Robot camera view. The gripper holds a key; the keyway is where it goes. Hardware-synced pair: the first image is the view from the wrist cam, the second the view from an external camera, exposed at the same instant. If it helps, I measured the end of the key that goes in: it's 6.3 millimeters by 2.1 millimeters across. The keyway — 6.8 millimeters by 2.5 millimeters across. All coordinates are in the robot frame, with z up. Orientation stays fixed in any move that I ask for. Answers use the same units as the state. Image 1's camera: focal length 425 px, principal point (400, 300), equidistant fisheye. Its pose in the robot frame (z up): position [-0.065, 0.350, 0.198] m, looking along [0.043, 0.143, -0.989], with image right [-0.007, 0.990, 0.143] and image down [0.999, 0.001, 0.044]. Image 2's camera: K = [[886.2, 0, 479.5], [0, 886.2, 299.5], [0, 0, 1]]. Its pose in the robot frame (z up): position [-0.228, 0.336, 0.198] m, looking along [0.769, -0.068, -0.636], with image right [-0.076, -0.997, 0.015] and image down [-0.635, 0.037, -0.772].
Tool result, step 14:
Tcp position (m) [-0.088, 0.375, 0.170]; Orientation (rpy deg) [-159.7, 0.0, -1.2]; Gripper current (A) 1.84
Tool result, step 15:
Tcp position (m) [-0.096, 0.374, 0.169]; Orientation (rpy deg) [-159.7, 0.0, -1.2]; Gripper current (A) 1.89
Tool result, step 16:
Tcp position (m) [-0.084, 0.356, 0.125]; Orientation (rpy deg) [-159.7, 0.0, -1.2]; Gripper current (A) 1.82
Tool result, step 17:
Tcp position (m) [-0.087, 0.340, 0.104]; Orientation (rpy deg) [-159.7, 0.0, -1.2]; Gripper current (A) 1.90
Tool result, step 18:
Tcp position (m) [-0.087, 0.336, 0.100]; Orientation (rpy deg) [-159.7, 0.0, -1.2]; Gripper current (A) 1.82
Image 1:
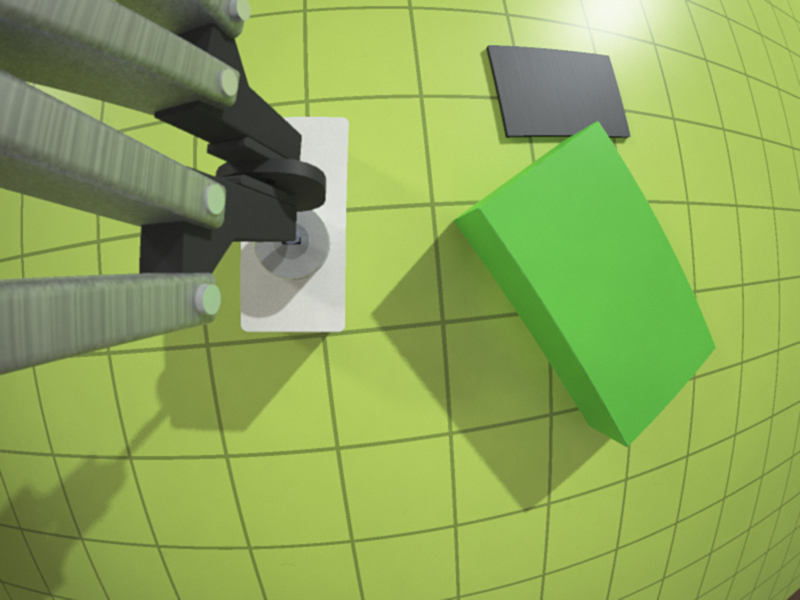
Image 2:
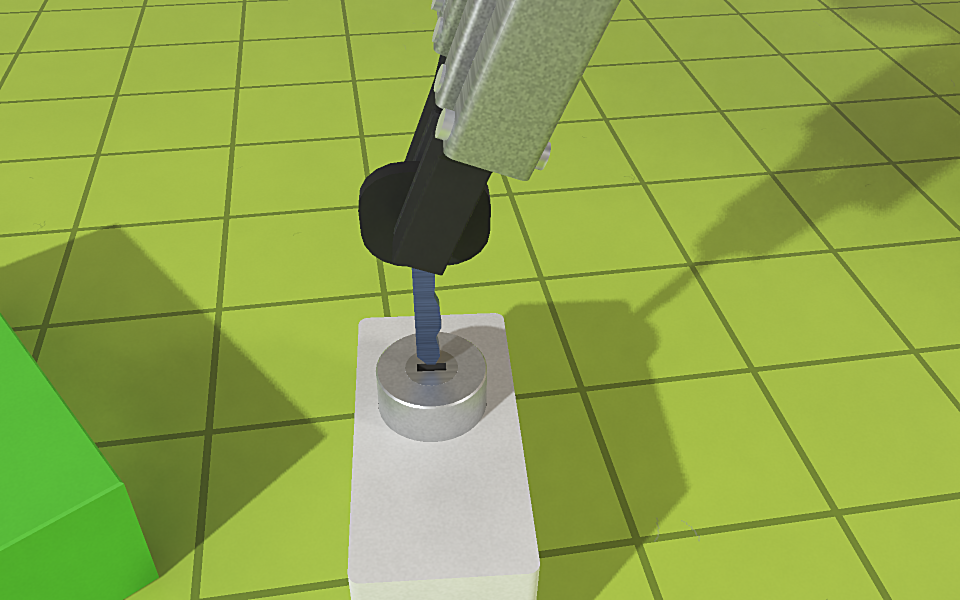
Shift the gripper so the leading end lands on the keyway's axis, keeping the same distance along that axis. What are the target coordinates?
[-0.087, 0.336, 0.100]
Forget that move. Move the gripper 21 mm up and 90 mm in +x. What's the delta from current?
[0.090, 0.000, 0.021]
